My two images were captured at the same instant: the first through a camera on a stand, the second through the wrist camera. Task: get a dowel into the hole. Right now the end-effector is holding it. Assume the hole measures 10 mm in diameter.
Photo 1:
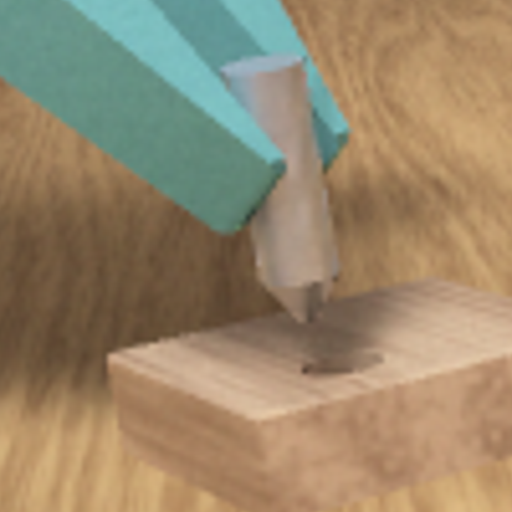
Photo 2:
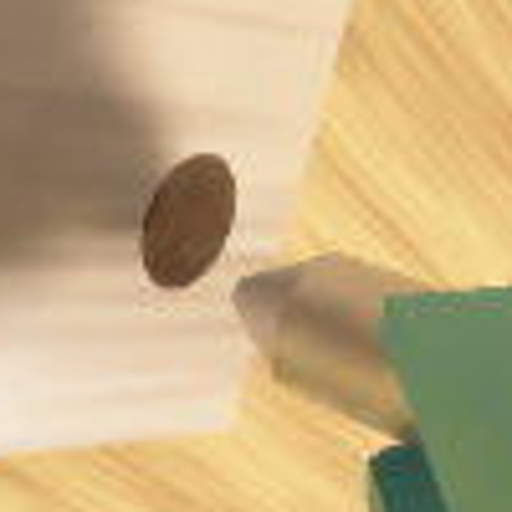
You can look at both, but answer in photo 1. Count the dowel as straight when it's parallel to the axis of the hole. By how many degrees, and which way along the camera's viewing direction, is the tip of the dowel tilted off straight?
4.2° away from the camera
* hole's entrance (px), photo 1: [342, 364]
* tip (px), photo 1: [308, 319]
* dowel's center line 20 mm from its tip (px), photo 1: [279, 160]
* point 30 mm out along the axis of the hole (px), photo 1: [304, 122]
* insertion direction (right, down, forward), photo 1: [0.10, 0.96, 0.26]
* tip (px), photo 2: [242, 291]
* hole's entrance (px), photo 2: [190, 222]
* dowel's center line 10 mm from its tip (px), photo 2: [373, 346]
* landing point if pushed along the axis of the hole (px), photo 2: [170, 264]
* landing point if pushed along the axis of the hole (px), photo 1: [316, 368]

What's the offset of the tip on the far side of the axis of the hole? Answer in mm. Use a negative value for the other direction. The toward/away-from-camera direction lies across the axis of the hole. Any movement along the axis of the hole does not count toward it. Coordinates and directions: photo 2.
-0.3
